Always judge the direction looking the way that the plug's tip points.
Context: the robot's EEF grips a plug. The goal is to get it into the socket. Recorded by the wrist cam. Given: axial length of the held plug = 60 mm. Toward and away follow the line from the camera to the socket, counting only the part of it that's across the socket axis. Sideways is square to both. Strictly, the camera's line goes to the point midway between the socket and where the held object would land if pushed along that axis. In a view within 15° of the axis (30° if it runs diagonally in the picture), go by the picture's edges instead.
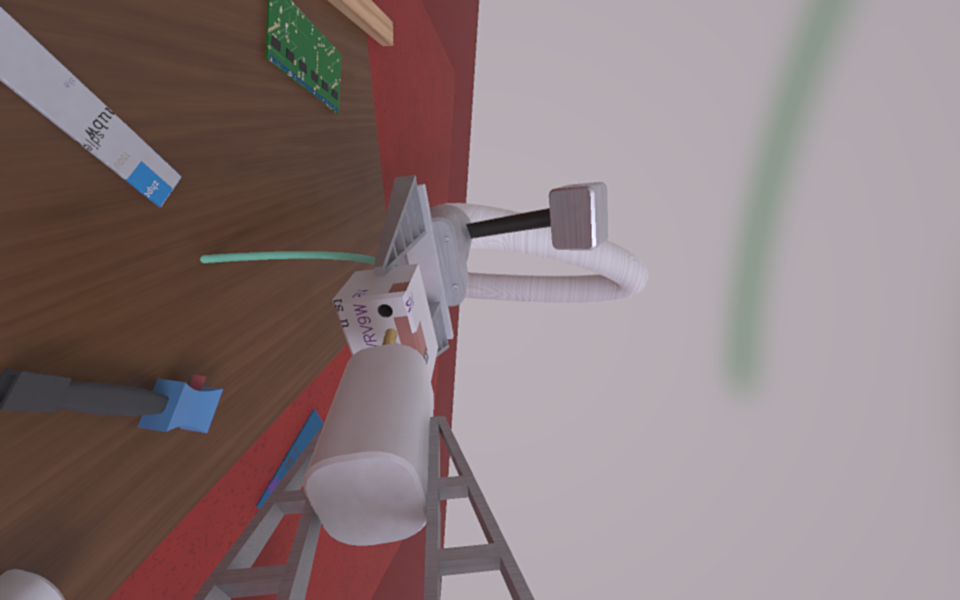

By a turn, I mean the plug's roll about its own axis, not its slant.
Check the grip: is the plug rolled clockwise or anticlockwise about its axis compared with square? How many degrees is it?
anticlockwise, 6 degrees
